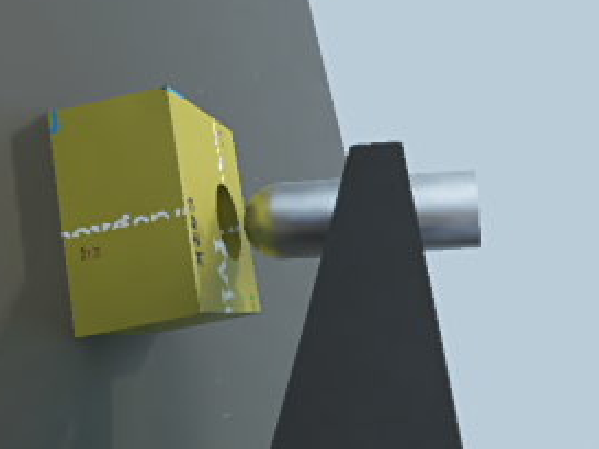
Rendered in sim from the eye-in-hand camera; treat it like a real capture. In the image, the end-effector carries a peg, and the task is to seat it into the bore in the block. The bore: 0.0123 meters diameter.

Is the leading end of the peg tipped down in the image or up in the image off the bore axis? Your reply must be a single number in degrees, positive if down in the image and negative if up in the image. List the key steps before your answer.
Leading end at [244, 223]
30 mm back along its center line: [438, 211]
If it were straight, that would be at [434, 185]
The difference has a component of 26.6 px down in the image
At about 6.56 px/mm, that's 26.6 / 6.56 = 4.1 mm
Its rear end leans asin(4.1 / 30) = 8° that way, so its leading end points up in the image
So: -8
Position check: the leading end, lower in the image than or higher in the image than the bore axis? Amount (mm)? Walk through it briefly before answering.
Leading end at [244, 223], bore at [228, 222]
Gap along the axis ≈ 2.2 mm
Pushed straight in, it lands at [231, 226]
Its miss has a component of 4.6 px down in the image
Scale that way ≈ 6.46 px/mm
Offset = 4.6 / 6.46 = 0.7 mm
So: Lower, 0.7 mm
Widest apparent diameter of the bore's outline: 79 px
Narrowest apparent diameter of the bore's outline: 20 px
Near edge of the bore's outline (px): [218, 224]
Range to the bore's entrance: 14.2 cm
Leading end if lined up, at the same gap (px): [242, 219]
